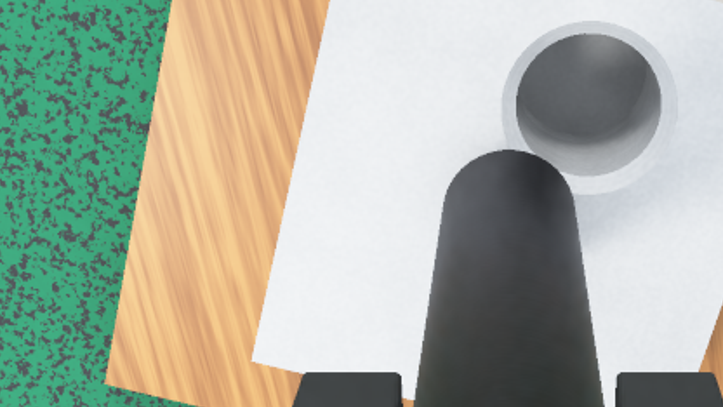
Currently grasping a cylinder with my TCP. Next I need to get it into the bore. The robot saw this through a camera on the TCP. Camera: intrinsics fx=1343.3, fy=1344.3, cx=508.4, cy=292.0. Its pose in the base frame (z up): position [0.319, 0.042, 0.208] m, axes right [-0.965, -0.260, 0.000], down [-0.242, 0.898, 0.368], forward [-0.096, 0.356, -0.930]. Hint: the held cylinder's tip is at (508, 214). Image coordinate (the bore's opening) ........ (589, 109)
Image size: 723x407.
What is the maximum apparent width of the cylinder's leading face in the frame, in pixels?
133 px
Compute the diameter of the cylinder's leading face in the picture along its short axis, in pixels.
126 px
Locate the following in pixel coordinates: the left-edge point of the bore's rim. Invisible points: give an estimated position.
(516, 117)
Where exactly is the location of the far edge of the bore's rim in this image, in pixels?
(595, 180)
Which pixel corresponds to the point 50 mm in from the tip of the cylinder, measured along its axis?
(508, 370)
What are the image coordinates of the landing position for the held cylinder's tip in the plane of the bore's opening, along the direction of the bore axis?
(508, 213)
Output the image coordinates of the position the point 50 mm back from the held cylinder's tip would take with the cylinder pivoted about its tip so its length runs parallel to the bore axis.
(508, 370)
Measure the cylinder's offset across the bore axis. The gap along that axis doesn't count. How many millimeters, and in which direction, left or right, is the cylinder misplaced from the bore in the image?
12.0 mm, left
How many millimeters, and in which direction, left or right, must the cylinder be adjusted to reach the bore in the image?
12.0 mm, right
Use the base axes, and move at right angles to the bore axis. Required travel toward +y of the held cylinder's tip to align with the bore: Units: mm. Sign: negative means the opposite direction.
-16.6
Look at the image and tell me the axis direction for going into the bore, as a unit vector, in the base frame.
[0.00, 0.00, -1.00]
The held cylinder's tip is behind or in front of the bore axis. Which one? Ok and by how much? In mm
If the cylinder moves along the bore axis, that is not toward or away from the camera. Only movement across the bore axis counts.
Behind, 13.1 mm
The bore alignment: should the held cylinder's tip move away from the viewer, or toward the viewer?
Toward
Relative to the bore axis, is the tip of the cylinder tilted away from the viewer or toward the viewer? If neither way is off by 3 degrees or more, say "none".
none
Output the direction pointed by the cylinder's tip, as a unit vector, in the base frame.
[0.00, 0.00, -1.00]
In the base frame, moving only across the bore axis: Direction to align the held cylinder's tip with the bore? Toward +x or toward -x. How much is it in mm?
-x, 6.5 mm
